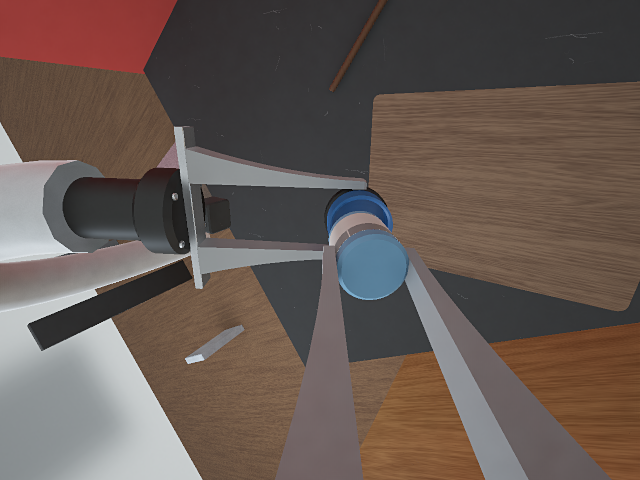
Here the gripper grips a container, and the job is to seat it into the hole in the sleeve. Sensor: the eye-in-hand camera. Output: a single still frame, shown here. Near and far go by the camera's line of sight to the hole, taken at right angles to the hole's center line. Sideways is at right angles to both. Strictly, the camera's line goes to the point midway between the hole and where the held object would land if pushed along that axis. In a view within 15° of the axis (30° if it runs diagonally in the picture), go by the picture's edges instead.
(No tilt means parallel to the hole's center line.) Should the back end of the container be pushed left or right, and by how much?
Left, 3°

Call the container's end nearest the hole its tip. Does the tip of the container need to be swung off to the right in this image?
Yes.

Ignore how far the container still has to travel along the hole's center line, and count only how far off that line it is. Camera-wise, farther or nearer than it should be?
Nearer

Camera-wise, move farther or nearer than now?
Farther

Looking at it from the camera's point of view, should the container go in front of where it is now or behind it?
behind

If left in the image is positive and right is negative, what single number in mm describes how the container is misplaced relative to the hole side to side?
+4.3 mm

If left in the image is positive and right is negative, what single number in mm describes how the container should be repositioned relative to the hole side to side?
-4.3 mm
